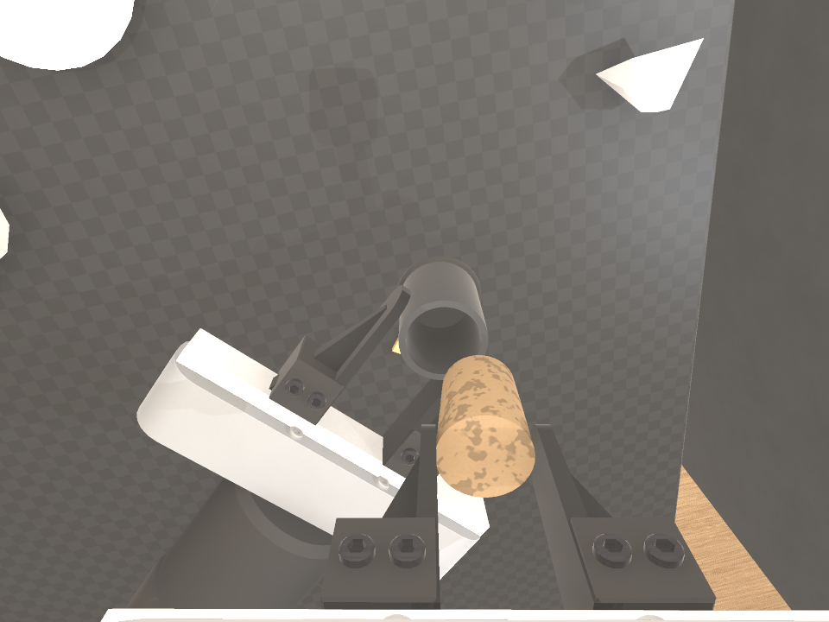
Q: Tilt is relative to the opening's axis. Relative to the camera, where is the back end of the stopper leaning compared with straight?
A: Toward the camera

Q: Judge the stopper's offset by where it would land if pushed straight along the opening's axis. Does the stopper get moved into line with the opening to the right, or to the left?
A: left

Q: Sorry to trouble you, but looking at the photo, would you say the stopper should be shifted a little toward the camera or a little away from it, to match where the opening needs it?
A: toward

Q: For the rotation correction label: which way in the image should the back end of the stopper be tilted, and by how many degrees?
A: Right, 3°
